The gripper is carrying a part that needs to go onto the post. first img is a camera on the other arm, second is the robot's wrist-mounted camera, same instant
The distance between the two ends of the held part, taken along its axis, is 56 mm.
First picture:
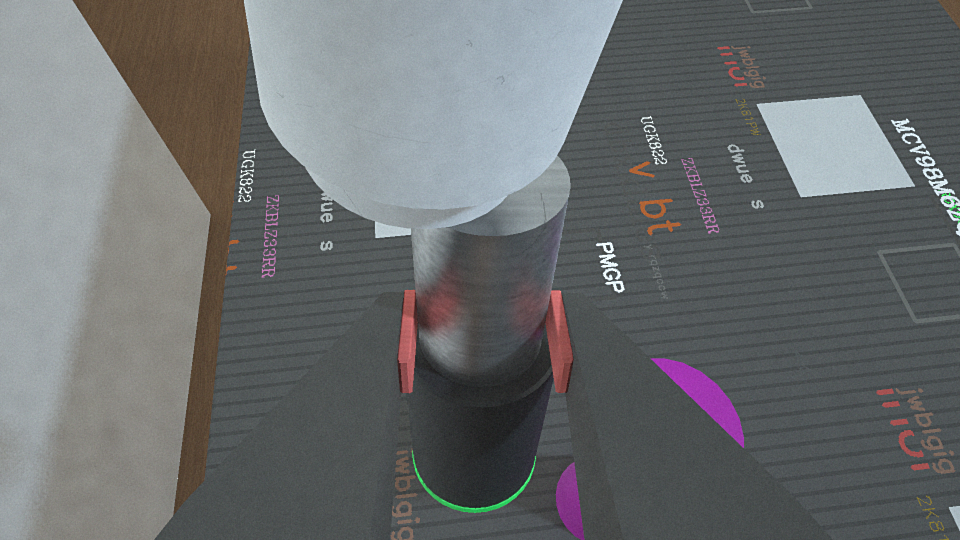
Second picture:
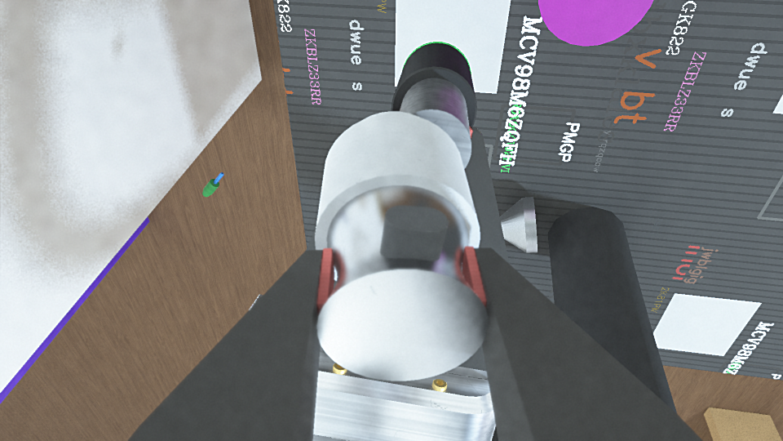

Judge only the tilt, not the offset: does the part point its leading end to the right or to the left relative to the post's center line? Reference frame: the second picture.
left
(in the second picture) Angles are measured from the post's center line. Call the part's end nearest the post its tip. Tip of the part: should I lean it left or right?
Right.
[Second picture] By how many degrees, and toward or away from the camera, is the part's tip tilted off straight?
9 degrees, toward the camera.
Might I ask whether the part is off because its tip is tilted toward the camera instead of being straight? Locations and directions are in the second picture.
Yes
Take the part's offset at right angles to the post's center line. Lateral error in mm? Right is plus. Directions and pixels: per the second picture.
-9.5 mm
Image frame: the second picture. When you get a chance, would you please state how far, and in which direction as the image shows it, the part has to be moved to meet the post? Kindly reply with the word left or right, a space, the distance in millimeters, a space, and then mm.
right 9.5 mm
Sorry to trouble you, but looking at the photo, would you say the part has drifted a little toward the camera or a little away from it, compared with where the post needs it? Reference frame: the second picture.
away
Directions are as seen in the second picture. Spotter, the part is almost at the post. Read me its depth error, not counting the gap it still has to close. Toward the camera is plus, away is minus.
-1.6 mm
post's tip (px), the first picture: (488, 177)
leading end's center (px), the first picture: (413, 139)
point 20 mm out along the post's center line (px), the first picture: (496, 34)
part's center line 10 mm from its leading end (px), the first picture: (421, 74)
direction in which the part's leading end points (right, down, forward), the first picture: [-0.18, 0.53, 0.83]
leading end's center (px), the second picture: (392, 159)
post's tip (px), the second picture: (430, 149)
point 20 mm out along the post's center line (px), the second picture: (428, 179)
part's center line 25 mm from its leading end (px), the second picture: (396, 219)
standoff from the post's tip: 7.2 mm
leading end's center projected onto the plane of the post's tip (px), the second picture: (395, 149)
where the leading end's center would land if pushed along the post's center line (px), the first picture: (416, 185)
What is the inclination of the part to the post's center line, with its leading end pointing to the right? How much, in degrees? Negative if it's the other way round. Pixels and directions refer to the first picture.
-8
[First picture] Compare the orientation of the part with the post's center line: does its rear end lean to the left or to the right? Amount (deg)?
right, 8°
